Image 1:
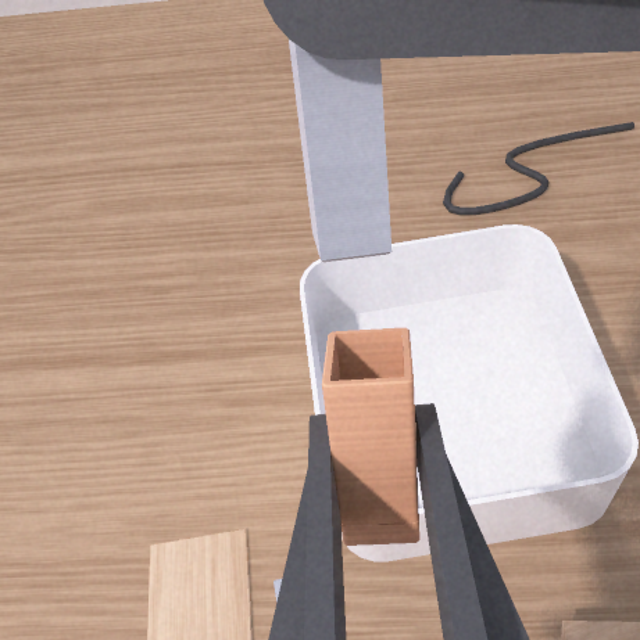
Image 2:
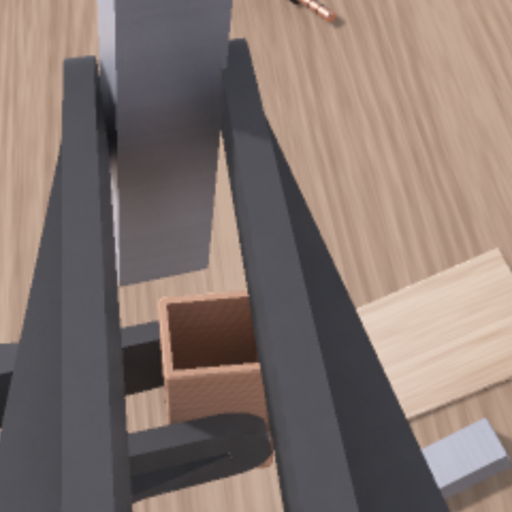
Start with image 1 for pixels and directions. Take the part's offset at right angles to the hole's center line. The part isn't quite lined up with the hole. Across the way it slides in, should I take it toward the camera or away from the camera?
away

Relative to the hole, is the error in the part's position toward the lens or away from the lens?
Toward the lens

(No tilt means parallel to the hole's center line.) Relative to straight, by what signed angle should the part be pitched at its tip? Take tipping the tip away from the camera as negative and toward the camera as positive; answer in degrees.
-3°

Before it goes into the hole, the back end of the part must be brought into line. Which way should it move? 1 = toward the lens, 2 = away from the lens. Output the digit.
1

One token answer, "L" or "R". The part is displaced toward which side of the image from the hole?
L
